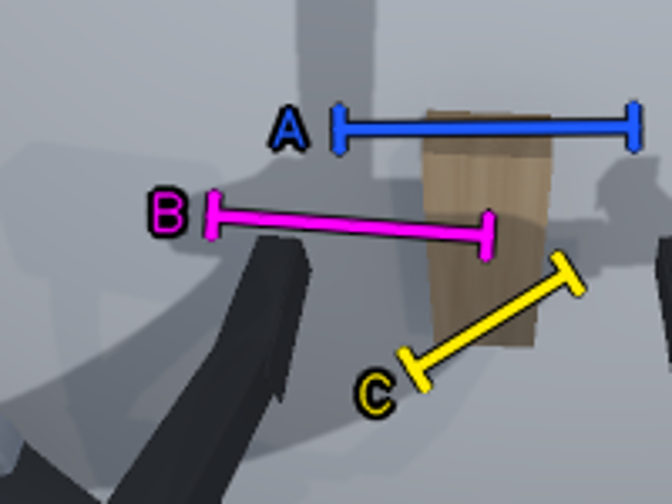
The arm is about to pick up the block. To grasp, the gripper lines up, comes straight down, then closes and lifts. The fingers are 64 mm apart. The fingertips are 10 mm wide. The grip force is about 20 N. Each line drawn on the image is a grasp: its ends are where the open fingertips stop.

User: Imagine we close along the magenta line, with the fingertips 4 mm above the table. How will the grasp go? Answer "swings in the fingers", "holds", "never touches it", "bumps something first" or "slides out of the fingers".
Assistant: bumps something first
